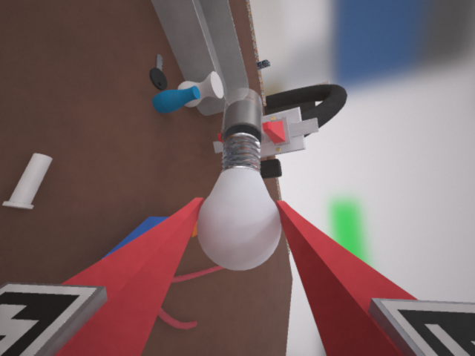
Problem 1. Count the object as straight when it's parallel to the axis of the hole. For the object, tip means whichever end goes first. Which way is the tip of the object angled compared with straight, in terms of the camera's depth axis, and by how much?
Toward the camera, 7°

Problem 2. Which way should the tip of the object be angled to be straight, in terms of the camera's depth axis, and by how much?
Away from the camera, 7°

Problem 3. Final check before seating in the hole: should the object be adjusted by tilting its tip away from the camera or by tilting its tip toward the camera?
It should be adjusted by tilting its tip 7° away from the camera.
